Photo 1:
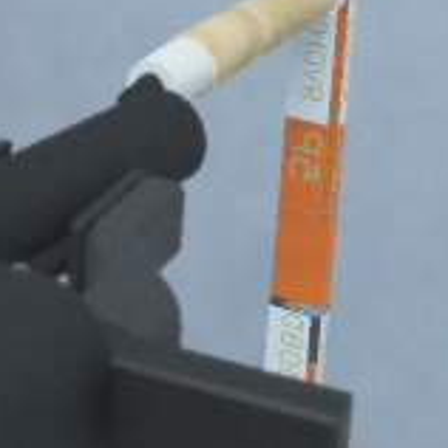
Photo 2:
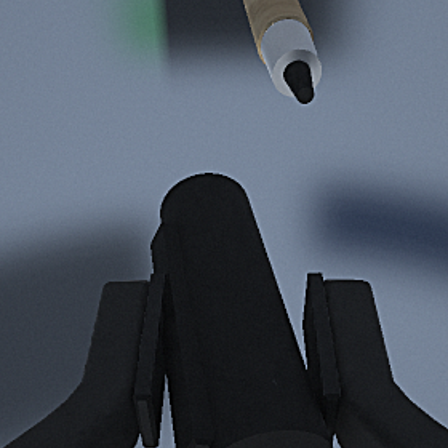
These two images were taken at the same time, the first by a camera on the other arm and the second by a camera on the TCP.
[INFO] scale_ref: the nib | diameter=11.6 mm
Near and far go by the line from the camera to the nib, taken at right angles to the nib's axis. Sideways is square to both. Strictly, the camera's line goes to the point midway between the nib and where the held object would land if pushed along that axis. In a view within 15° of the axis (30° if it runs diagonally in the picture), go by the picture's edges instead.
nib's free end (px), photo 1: [125, 102]
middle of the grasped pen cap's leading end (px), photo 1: [166, 135]
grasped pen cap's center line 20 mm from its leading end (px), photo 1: [92, 174]
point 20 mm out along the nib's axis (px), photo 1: [68, 135]
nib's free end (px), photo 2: [305, 95]
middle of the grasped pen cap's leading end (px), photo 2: [204, 210]
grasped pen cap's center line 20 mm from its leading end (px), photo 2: [224, 289]
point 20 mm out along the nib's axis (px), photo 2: [325, 148]
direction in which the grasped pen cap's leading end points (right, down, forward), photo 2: [-0.17, -0.66, 0.73]
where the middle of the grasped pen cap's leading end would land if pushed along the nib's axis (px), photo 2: [197, 133]
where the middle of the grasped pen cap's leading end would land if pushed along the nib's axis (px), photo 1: [234, 89]
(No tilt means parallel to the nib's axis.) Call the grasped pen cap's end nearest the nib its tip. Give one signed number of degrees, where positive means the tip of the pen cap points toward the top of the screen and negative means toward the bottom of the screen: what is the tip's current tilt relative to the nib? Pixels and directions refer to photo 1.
-3
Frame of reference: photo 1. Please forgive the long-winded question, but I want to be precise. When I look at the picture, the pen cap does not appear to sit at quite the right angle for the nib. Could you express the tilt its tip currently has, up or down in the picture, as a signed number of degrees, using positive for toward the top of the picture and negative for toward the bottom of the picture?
-3°
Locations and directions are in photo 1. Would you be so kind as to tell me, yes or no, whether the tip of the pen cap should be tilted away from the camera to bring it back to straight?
Yes
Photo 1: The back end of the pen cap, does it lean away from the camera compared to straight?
Yes
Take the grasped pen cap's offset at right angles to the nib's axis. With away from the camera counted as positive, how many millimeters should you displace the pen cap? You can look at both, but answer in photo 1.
21 mm
